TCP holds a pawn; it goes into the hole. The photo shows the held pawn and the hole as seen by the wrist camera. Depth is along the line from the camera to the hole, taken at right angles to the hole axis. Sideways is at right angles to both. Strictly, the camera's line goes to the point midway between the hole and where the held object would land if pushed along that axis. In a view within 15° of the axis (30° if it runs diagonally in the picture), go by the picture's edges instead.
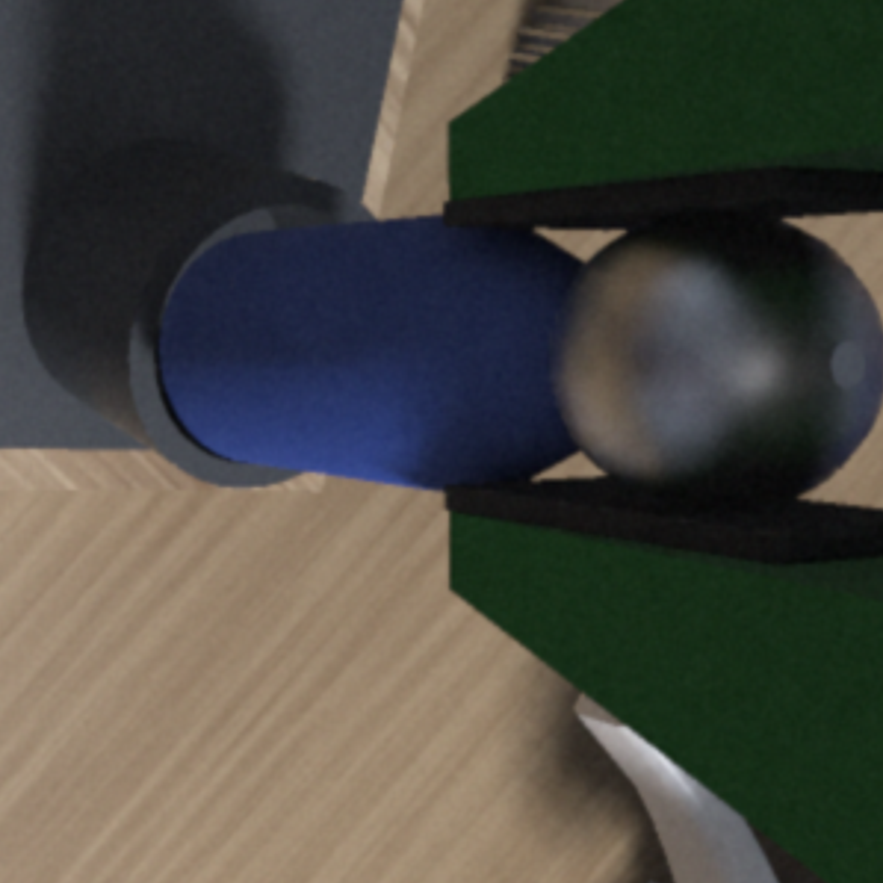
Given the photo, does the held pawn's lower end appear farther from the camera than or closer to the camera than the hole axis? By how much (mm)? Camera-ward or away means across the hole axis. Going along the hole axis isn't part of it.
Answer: closer, 5.1 mm
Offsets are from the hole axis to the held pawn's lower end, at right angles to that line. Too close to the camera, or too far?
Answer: Too close.
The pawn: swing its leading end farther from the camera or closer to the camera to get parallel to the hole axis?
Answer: closer
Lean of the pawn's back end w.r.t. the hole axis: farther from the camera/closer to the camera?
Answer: closer
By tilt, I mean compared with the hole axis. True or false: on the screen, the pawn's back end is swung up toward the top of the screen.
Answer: True
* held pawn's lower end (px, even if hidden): (258, 347)
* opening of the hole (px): (272, 336)
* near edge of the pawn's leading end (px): (168, 306)
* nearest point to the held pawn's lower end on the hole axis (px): (300, 350)
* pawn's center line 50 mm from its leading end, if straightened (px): (617, 527)
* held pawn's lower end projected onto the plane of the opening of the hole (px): (230, 333)
